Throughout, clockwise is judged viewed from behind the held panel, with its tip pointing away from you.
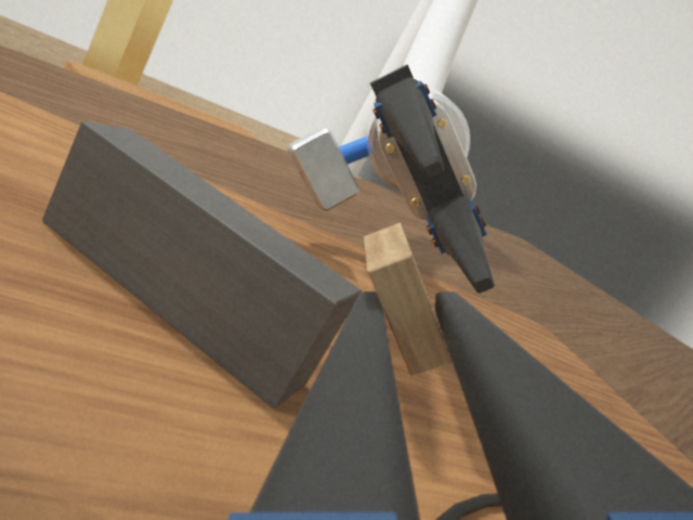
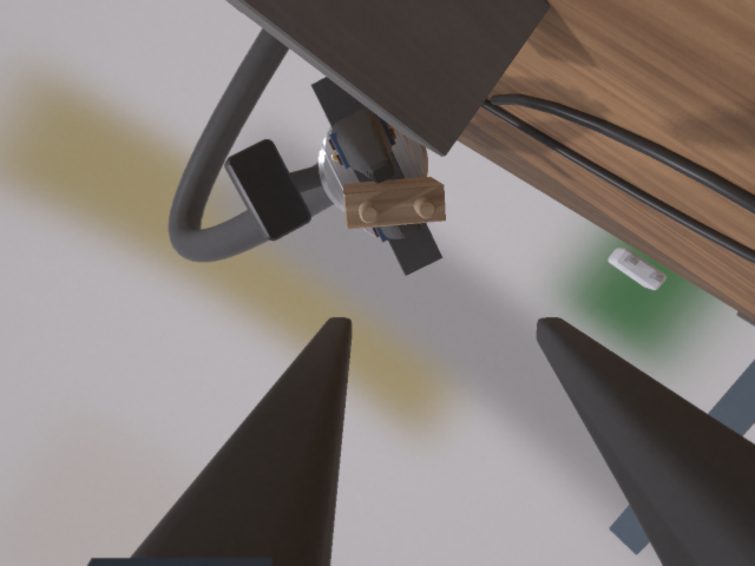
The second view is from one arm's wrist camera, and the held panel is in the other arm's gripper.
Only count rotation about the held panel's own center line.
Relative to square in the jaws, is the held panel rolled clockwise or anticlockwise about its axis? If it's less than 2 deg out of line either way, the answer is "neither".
Anticlockwise
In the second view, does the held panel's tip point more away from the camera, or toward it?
Toward
